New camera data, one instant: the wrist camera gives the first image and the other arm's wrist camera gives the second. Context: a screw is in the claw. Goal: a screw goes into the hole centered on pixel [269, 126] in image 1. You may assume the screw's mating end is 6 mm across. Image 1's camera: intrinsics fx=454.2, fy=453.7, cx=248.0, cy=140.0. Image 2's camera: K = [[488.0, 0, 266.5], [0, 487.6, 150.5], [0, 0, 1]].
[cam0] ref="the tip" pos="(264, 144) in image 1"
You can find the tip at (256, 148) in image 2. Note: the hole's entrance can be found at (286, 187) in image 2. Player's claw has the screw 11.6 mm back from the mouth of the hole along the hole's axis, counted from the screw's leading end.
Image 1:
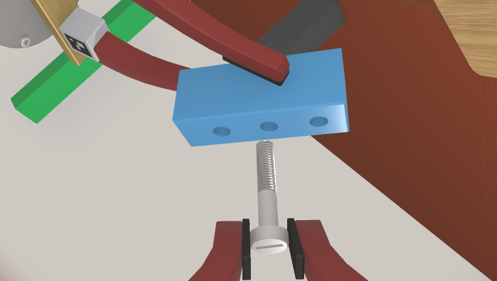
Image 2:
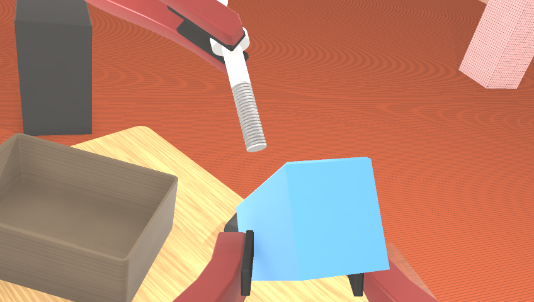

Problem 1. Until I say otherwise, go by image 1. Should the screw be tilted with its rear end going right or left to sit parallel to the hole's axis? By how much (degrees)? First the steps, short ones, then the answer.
Tip at (264, 144)
30 mm back along its center line: (268, 225)
If it were straight, that would be at (262, 230)
The difference has a component of 5.7 px right
At about 3.35 px/mm, that's 5.7 / 3.35 = 1.7 mm
Its rear end leans asin(1.7 / 30) = 3° that way, so its tip points left
Final answer: 3° left
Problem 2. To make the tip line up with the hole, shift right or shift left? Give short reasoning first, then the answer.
Tip at (264, 144), hole at (269, 126)
Gap along the axis ≈ 11.6 mm
Pushed straight in, it lands at (265, 115)
Its miss has a component of 3.8 px left
Scale that way ≈ 2.81 px/mm
Offset = 3.8 / 2.81 = 1.4 mm
Final answer: Right
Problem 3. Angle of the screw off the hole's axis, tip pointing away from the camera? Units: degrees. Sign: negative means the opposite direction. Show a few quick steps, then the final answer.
If it were straight, the screw would be seen about 60° from end-on
It's seen about 53° from end-on
Its rear end leans 60 - 53 = 7° towards the camera, so its tip points away from the camera
Final answer: 7
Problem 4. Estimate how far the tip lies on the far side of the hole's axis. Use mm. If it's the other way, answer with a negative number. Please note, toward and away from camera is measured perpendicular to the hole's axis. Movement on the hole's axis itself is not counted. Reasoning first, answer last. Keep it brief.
Image 1: tip at (264, 144), hole at (269, 126)
Image 2: tip at (256, 148), hole at (286, 187)
Let g be the gap along the axis, d the offset away from image 1's camera, and s the offset to the right in image 1
s ≈ -1.3 mm
In image 1 it looks 6.1 mm out along the axis: 0.85 g + 0.53 d = 6.1
In image 2 it looks -6.9 mm across the axis (right is positive): 1.0 d - 0.06 s = -6.9
Solving: g = 11.5 mm, d = -7.0 mm
Final answer: -7.0
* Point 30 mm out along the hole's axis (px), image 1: (267, 203)
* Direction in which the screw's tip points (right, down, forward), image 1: [-0.01, -0.79, 0.61]
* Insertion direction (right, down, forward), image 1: [0.04, -0.86, 0.51]
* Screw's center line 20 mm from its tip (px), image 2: (240, 84)
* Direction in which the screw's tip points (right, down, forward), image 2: [0.24, 0.93, -0.28]
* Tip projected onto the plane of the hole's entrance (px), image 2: (261, 189)
